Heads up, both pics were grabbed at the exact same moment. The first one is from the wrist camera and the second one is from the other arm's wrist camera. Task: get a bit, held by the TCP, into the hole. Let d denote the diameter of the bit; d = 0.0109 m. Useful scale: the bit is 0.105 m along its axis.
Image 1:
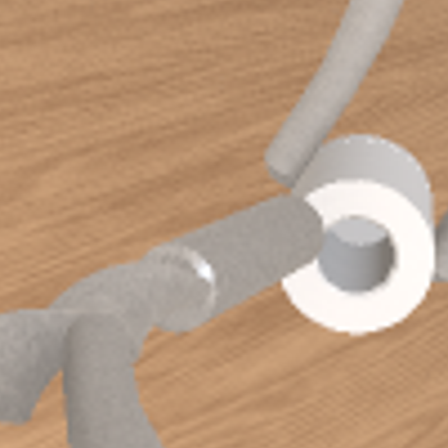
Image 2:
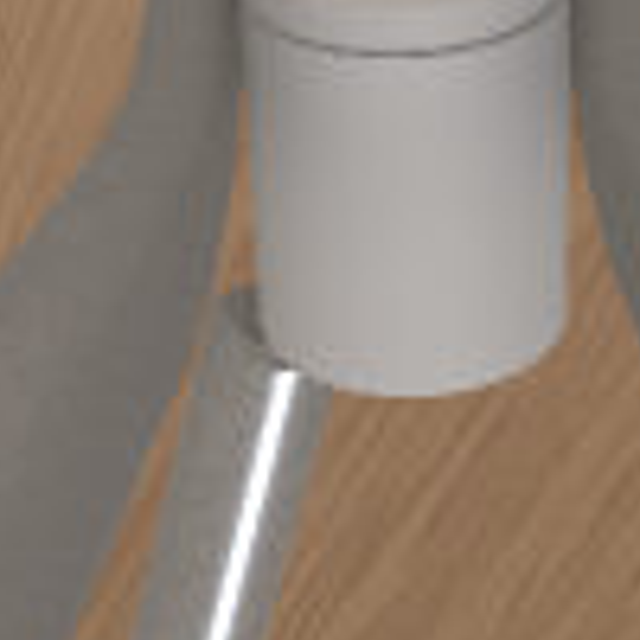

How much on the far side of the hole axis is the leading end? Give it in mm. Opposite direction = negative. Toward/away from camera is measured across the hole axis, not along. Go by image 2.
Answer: +1.9
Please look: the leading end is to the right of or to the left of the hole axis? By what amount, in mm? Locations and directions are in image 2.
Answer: 10.1 mm left
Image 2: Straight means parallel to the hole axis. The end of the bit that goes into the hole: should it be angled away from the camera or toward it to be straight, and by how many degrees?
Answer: Away from the camera, 3°
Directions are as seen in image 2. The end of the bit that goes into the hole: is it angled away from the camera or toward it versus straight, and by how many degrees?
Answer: Toward the camera, 3°
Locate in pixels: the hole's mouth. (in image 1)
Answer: (355, 257)
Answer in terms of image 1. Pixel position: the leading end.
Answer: (290, 231)
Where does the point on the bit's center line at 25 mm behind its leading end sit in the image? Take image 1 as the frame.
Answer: (232, 259)
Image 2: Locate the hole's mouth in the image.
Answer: (413, 308)
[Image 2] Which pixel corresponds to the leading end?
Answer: (281, 315)
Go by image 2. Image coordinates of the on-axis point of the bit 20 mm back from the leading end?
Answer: (230, 511)
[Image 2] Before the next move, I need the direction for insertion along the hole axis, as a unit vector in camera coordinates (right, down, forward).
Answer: [-0.02, -0.90, -0.44]
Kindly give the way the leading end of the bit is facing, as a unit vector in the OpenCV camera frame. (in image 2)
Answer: [0.24, -0.86, -0.45]
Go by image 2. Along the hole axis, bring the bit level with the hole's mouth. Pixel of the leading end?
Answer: (280, 301)
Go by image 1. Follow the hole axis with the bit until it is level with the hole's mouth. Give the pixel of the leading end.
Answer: (291, 228)
